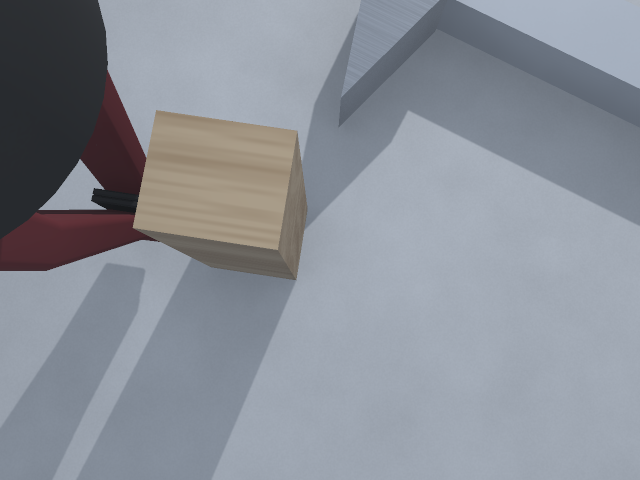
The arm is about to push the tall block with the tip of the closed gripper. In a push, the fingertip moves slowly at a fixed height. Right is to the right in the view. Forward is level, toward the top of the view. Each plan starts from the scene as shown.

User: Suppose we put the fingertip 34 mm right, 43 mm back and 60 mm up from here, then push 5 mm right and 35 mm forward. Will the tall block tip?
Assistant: Yes.

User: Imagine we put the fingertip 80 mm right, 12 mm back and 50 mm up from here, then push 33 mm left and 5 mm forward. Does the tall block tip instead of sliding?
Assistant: Yes
